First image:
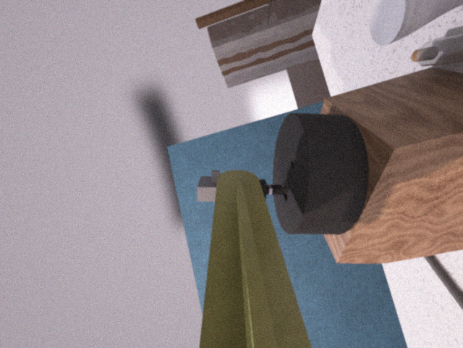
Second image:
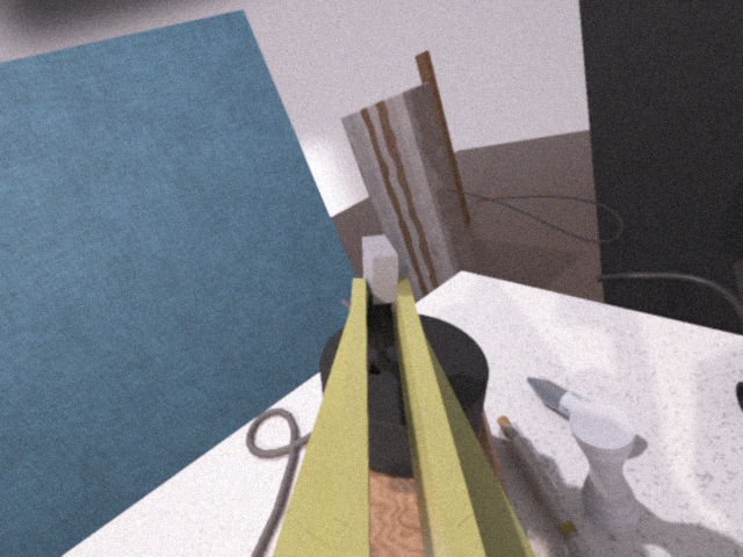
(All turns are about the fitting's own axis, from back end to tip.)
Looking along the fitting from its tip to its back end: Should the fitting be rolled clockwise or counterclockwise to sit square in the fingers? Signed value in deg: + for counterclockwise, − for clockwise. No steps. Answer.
9.8
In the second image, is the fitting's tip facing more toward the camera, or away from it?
away
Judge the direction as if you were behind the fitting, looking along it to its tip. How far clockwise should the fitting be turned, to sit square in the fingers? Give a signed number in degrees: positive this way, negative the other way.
9.8
